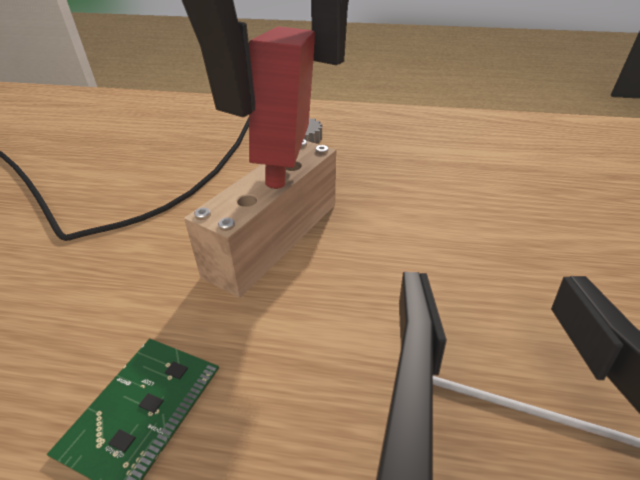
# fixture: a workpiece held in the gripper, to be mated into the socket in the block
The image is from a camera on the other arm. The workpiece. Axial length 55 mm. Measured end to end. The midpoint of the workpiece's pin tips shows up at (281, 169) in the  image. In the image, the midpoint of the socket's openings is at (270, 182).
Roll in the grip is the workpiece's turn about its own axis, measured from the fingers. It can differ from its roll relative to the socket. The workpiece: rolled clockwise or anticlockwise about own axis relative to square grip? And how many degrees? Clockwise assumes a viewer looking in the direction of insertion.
27 deg anticlockwise

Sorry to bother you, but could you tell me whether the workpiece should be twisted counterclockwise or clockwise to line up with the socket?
Clockwise

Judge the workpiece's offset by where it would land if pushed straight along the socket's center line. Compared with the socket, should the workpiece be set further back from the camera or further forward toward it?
Further back

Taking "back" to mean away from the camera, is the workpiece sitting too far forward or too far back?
too far forward

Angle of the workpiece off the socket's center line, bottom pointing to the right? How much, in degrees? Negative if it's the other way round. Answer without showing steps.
-6

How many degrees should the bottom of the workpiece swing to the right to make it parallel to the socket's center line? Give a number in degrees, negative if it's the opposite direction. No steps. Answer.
+6

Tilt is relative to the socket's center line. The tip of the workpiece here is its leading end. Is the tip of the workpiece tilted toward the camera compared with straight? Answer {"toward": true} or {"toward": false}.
{"toward": true}
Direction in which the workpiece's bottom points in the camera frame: [-0.09, 0.85, 0.52]
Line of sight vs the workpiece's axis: 68 deg
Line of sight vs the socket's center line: 58 deg
